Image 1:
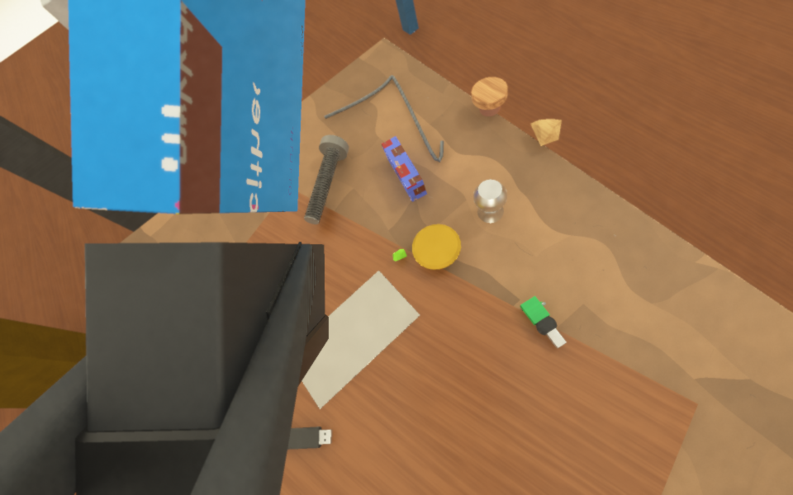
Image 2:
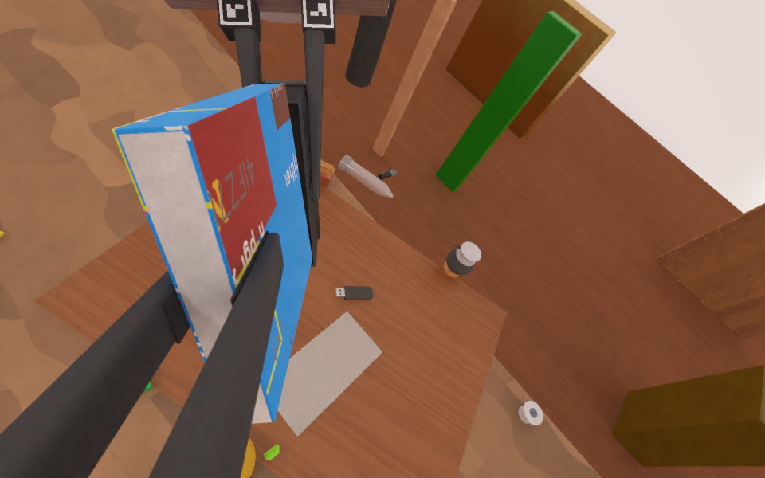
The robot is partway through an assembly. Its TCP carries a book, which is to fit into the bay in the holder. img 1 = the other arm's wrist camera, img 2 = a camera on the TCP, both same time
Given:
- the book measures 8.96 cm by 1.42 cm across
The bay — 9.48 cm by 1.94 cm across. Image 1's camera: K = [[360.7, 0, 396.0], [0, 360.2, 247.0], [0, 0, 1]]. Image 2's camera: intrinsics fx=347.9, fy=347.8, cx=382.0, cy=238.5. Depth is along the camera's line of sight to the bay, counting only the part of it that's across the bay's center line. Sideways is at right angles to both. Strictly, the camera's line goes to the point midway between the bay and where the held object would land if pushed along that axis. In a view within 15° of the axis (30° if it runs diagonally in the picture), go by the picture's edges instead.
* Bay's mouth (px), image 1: [258, 244]
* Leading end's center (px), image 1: [238, 210]
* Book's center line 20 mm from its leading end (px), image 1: [239, 133]
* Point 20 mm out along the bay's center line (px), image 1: [257, 177]
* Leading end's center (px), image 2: [286, 182]
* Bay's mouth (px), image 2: [288, 195]
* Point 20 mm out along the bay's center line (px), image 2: [284, 214]
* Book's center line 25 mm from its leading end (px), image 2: [275, 201]
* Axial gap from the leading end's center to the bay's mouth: 8.9 mm
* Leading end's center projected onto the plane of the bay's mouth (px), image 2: [287, 175]
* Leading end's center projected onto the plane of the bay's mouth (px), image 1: [238, 244]
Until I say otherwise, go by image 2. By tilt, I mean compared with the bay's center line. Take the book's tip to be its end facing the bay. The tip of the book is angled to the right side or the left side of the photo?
It is angled to the right side.
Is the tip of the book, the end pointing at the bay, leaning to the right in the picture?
Yes
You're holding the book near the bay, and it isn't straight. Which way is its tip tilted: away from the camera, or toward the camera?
away
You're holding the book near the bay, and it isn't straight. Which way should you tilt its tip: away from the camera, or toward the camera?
toward
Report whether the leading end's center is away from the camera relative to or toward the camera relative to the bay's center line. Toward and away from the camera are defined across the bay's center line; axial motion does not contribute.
Toward
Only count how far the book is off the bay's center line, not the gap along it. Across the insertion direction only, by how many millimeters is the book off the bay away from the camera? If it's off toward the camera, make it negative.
-11.5 mm
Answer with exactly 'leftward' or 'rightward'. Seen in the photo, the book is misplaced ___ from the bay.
leftward
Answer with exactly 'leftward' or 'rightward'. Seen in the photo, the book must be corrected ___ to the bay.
rightward
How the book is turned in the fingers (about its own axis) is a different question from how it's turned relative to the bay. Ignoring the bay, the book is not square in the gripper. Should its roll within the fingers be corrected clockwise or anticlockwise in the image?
Clockwise
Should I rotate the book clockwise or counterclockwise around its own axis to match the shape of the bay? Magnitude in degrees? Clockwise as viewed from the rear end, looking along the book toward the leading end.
Clockwise, 4°
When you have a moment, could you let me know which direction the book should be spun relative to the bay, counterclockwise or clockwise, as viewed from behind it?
Clockwise
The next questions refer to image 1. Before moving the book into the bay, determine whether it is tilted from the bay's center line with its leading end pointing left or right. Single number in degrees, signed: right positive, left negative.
-2
